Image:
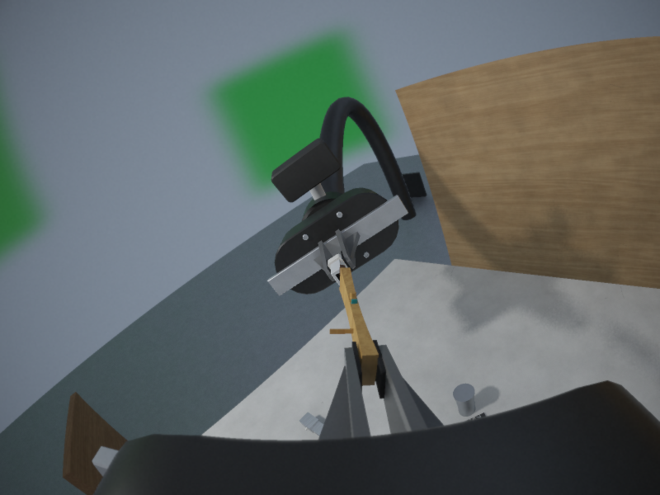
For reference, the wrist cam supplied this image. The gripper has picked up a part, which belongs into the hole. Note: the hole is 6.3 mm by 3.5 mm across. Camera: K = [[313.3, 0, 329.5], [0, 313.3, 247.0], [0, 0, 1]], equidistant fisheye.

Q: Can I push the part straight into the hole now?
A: Not yet. Roll the part 35.1° counterclockwise, as seen from its tail end. Shift the part 1.9 mm left and 9.5 mm farther from the camera. Then push it straight in.
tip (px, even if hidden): (342, 268)
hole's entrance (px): (340, 277)
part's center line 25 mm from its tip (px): (346, 286)
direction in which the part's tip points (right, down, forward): [-0.06, -0.29, 0.95]
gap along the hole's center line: 10.9 mm
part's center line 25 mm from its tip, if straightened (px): (345, 285)
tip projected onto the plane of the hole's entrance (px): (340, 262)
